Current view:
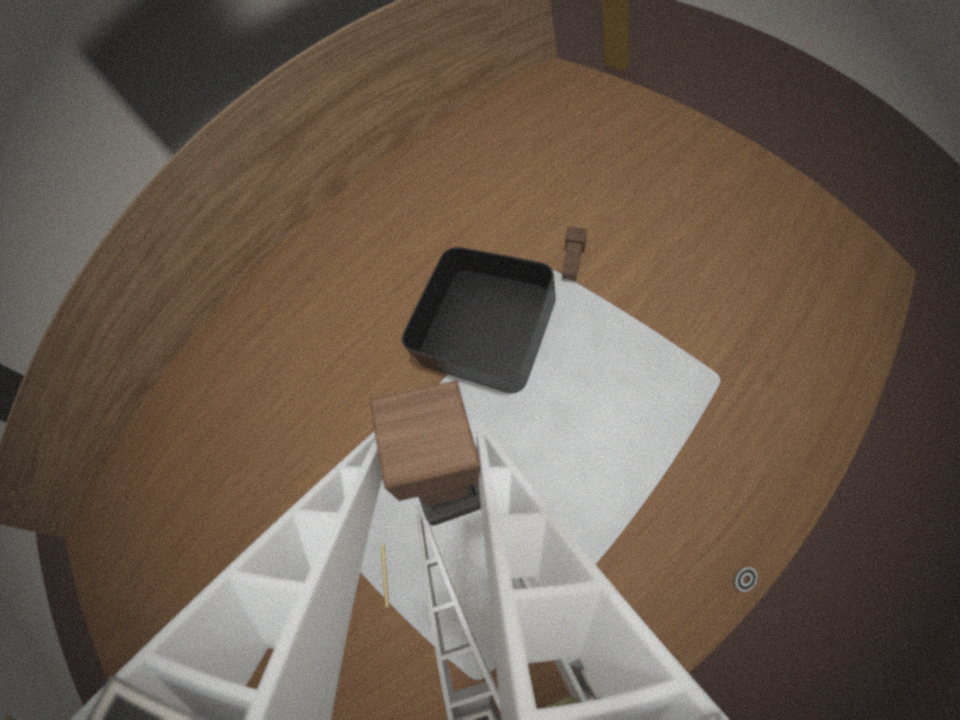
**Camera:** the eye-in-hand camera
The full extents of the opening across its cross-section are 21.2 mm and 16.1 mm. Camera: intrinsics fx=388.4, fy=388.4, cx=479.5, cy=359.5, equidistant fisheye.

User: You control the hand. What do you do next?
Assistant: Swing the grasped piece's tail end 2° right, pivoting on its tip. Twist it 6° counterclockwise, as seen from its tail end. Move the grasped piece 2.3 mm right and 1.0 mm up in the image. Then slide it straight in.
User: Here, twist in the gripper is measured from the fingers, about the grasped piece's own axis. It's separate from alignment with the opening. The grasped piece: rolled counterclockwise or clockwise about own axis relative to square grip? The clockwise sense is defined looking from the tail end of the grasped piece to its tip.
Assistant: counterclockwise
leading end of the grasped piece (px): [443, 486]
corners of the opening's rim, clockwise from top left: [421, 478], [464, 463], [476, 495], [433, 510]
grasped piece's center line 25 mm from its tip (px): [438, 473]
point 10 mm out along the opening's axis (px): [448, 482]
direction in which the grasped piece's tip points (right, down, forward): [-0.01, 0.51, 0.86]
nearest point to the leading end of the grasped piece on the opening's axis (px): [448, 484]
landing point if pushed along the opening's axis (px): [443, 488]
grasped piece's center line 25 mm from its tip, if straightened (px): [440, 474]
